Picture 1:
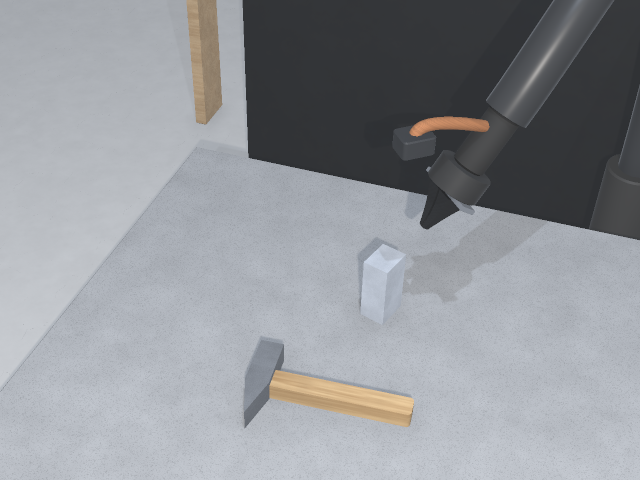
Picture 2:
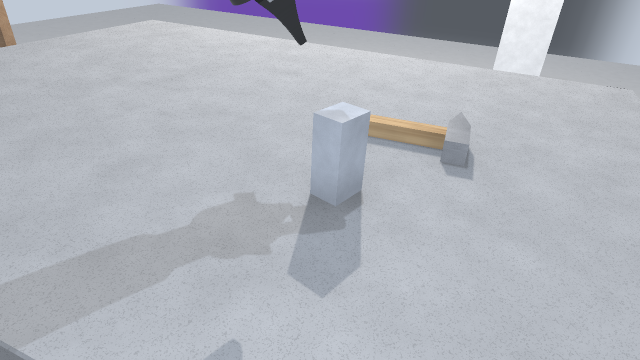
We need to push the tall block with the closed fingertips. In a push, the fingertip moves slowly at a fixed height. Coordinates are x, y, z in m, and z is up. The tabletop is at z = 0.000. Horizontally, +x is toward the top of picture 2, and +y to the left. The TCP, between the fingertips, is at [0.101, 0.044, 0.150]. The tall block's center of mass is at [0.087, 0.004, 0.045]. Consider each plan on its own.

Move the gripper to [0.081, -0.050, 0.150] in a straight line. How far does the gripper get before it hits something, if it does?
All the way

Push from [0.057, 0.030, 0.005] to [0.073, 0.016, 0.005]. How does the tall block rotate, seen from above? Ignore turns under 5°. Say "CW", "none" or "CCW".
none

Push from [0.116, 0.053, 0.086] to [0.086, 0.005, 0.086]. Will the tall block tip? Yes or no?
Yes

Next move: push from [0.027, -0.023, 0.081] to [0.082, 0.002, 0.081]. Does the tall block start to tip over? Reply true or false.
true

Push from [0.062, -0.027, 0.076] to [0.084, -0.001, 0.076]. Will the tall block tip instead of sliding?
Yes
